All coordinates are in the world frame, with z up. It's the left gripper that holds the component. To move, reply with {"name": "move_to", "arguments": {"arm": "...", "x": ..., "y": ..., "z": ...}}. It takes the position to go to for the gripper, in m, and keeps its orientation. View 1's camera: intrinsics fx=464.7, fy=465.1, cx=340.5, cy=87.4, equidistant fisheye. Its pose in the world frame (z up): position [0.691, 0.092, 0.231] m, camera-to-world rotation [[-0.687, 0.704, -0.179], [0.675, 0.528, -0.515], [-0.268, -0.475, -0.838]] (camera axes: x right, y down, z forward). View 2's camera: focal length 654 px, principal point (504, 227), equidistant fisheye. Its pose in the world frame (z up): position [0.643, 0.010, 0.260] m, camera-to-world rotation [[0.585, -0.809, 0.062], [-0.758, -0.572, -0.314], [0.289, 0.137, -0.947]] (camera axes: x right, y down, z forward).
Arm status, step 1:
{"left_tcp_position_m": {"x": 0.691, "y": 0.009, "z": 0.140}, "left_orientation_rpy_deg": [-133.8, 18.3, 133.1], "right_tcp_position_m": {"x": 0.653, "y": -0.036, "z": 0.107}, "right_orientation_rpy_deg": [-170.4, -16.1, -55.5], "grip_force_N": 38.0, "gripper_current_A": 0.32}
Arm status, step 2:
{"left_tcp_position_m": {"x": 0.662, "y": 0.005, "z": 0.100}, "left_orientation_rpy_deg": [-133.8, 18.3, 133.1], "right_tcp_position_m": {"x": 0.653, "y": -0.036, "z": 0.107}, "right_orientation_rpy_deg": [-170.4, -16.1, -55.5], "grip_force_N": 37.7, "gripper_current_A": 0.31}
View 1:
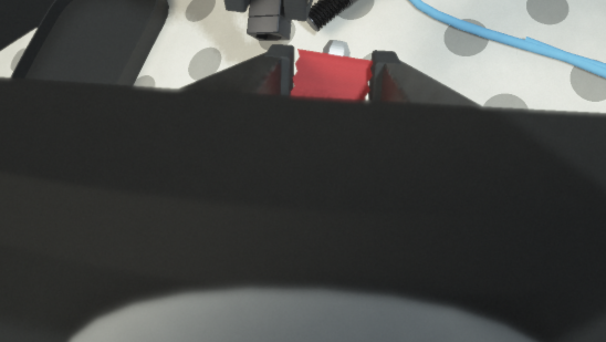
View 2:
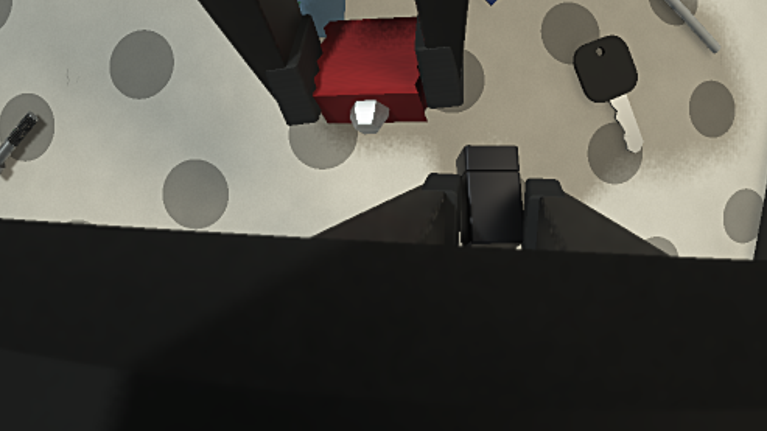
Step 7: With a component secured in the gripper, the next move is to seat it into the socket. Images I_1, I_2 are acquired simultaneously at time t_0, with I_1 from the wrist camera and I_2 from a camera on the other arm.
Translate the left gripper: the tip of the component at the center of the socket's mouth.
{"name": "move_to", "arguments": {"arm": "left", "x": 0.675, "y": -0.022, "z": 0.096}}
